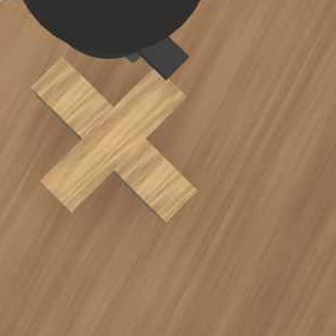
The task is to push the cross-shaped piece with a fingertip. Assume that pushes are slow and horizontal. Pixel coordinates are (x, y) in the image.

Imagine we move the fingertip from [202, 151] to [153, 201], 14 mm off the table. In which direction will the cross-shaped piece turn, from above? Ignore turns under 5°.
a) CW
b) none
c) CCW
a
